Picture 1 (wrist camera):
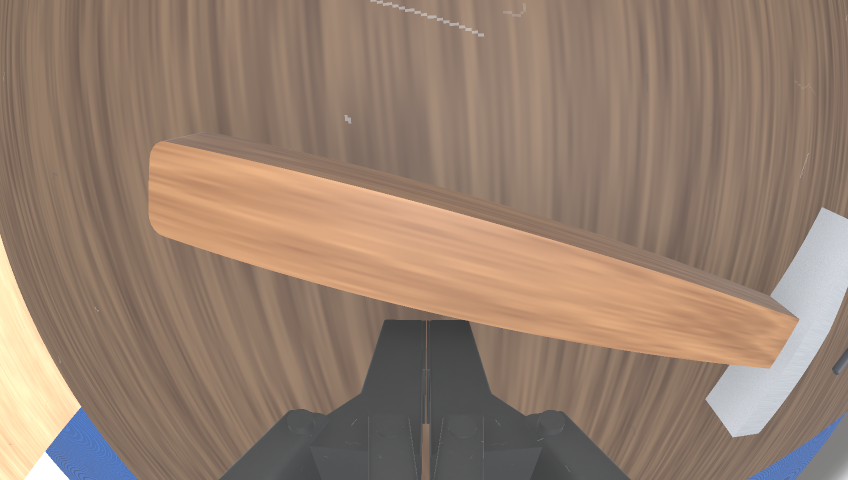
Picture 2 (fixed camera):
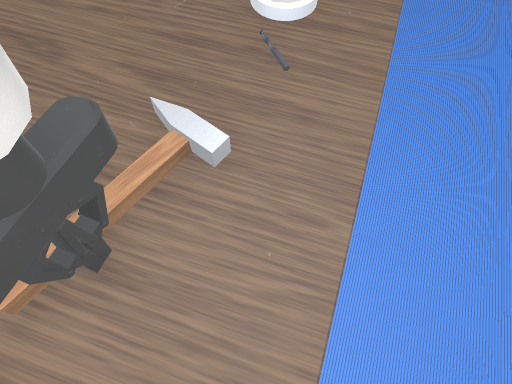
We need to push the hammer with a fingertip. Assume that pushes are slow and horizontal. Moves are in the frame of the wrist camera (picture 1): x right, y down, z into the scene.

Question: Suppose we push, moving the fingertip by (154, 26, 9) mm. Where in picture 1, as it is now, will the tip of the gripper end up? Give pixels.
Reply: (776, 361)

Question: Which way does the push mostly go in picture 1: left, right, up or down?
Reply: right

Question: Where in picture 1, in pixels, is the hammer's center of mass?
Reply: (769, 341)

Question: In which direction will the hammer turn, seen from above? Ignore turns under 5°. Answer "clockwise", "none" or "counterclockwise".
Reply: counterclockwise
